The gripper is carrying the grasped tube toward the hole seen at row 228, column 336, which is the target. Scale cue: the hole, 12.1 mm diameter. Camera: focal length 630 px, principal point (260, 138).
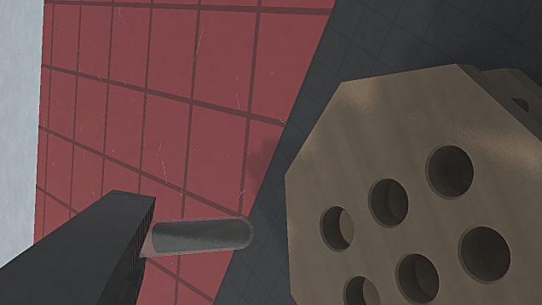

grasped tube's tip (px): (250, 231)
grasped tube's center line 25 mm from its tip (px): (164, 237)
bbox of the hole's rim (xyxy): [320, 206, 352, 250]
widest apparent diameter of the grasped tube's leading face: 15 px
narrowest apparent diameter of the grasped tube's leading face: 8 px
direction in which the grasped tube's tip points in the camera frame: [0.82, 0.03, 0.58]
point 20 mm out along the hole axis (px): (281, 237)
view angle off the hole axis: 44.4 degrees
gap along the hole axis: 23.1 mm
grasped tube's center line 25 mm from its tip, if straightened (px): (168, 244)
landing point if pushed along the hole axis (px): (313, 222)
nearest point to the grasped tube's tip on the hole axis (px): (272, 238)
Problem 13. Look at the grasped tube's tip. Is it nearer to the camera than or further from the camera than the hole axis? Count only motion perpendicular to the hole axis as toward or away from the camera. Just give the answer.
further
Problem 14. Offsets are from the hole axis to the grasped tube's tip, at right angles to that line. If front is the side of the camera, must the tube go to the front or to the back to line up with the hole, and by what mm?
To the front, 8.5 mm.
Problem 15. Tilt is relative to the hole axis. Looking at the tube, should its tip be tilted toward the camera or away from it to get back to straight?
away
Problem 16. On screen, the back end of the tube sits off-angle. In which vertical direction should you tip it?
Down
